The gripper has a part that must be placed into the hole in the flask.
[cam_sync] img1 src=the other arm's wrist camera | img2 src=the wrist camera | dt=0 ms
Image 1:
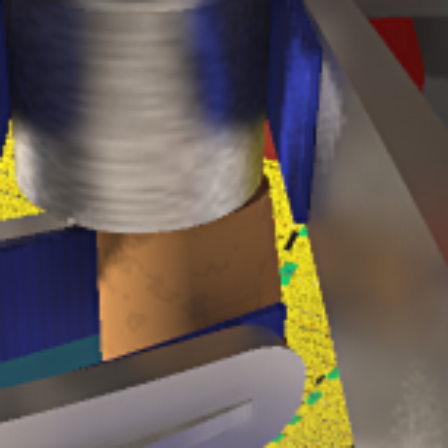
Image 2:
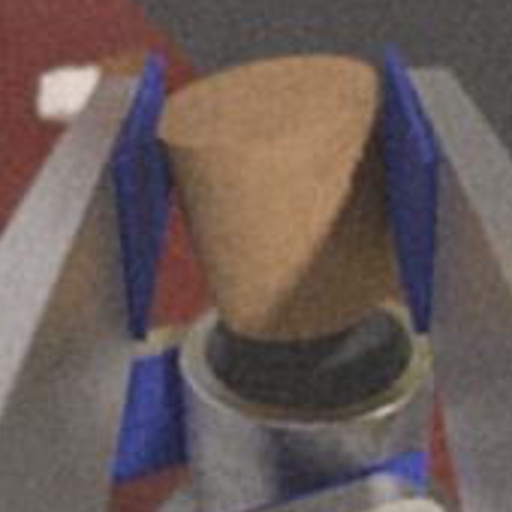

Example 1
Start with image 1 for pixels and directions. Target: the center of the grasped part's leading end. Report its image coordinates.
(182, 187)
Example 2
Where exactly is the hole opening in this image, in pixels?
(138, 168)
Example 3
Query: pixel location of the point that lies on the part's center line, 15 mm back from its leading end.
(190, 291)
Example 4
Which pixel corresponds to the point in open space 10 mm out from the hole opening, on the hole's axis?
(138, 236)
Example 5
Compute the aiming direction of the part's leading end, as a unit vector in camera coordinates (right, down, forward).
[-0.10, -0.97, -0.20]
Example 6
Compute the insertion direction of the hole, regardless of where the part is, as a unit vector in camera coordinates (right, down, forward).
[-0.02, -0.93, -0.36]
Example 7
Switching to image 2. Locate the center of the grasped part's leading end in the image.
(305, 287)
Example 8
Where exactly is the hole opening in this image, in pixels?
(307, 345)
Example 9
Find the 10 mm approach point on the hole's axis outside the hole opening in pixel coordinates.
(307, 272)
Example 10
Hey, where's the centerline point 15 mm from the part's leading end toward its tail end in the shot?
(280, 176)
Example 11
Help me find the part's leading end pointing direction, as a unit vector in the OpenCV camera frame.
[0.22, 0.90, 0.38]
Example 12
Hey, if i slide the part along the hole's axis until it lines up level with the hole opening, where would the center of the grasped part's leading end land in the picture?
(305, 317)
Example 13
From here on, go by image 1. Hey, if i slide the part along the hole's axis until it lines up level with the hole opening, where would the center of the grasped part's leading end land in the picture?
(183, 157)
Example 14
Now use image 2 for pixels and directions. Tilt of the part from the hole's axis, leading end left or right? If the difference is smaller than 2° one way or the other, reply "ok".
right
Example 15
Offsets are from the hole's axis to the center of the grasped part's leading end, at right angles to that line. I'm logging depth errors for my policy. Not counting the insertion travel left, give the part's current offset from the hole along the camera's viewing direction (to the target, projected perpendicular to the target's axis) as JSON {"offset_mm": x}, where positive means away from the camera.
{"offset_mm": 6}
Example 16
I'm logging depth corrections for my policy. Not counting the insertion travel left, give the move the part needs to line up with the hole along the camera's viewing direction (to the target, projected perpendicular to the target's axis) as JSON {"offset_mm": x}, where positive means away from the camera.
{"offset_mm": -6}
